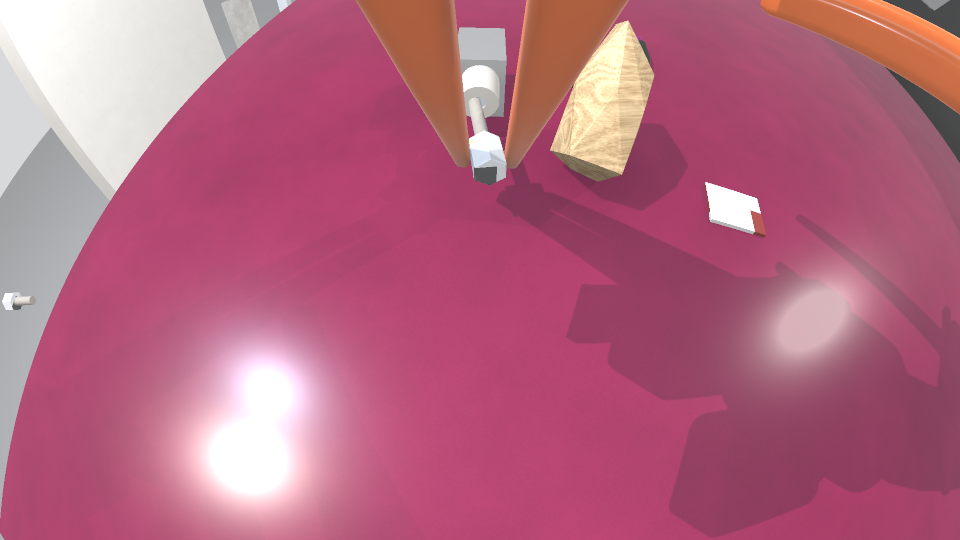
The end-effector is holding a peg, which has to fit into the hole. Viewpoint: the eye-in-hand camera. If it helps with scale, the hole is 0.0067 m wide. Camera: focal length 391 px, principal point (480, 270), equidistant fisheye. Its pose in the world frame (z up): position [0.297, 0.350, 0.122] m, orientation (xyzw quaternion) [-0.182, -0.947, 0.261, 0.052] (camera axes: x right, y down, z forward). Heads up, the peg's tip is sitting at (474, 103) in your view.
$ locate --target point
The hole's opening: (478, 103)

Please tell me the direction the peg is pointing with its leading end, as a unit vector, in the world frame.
[-0.25, -0.97, -0.05]
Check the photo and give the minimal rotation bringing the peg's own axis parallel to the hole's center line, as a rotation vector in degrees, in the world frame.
[-3, 1, -9]
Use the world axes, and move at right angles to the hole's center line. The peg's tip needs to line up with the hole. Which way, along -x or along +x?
-x
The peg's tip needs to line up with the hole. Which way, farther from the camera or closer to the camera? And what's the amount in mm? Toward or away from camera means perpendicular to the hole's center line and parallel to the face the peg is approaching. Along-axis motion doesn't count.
2 mm farther
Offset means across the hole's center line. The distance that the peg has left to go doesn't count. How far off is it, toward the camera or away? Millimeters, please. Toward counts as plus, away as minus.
+2 mm
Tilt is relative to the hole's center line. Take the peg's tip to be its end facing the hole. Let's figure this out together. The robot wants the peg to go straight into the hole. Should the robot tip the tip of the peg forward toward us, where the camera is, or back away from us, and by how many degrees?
Forward toward us, 3.5 degrees.
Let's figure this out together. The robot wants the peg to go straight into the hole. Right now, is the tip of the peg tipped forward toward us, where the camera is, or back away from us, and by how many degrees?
Back away from us, 3.5 degrees.
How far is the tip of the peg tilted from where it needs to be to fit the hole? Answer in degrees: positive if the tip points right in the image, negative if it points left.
-8.7°
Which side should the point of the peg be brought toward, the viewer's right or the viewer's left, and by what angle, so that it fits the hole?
The viewer's right, 8.7°
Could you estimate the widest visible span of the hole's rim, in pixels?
15
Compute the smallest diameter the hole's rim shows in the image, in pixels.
12
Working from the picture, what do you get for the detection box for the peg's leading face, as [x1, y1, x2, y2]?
[468, 97, 480, 108]
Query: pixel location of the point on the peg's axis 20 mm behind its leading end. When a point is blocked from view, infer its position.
(480, 128)
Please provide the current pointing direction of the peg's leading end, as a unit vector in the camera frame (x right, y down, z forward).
[-0.13, -0.82, 0.55]
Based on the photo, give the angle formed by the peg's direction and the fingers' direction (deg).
59.0
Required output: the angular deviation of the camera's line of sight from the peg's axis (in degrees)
32.1
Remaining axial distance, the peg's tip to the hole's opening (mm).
2 mm
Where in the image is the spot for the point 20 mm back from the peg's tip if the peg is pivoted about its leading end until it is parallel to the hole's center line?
(472, 131)
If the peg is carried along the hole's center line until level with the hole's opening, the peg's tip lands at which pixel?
(474, 99)
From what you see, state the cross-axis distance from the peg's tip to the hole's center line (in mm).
2
